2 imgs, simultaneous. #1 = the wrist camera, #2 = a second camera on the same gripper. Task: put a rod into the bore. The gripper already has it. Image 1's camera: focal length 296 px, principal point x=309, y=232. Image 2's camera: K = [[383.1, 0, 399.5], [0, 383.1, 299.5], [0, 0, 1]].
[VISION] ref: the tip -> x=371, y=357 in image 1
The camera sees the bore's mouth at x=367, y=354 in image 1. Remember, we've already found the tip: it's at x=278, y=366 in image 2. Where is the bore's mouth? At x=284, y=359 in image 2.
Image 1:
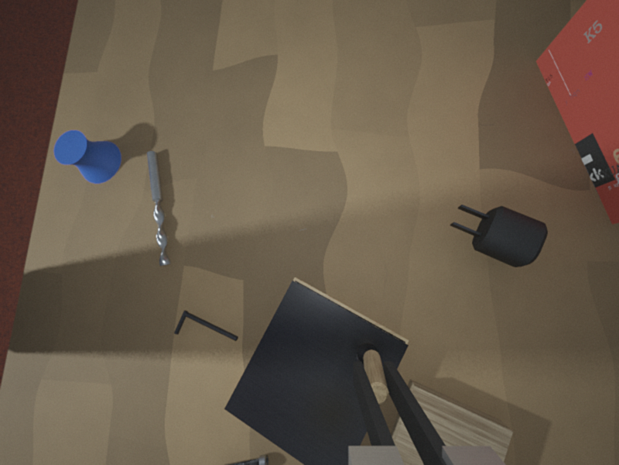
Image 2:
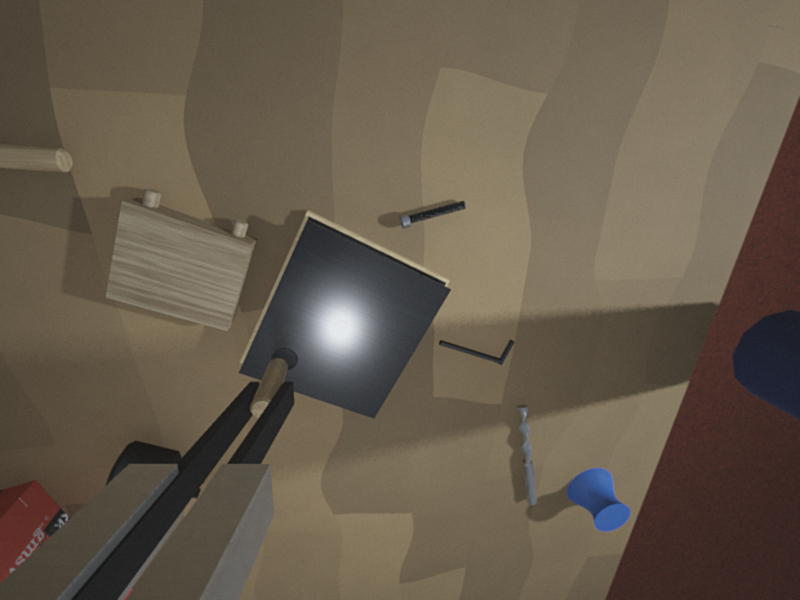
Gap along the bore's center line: 6.8 mm
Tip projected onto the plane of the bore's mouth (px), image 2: x=280, y=359

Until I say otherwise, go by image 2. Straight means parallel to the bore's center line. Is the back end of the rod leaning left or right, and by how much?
Left, 2°

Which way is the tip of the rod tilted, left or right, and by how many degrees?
Right, 2 degrees
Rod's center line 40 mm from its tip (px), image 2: x=263, y=404
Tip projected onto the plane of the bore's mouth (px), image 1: x=371, y=355
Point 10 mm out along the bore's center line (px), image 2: x=281, y=369
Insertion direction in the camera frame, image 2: [-0.14, -0.38, 0.92]
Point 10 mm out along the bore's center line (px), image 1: x=368, y=358

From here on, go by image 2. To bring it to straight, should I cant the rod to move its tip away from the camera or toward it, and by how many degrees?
Tip toward the camera, 7°

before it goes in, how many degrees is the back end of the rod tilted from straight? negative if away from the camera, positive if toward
+7°

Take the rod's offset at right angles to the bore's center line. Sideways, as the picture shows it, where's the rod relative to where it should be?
Too far left

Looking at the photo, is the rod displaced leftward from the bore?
Yes

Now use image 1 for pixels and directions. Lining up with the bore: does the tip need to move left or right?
Left

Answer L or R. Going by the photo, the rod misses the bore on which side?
R
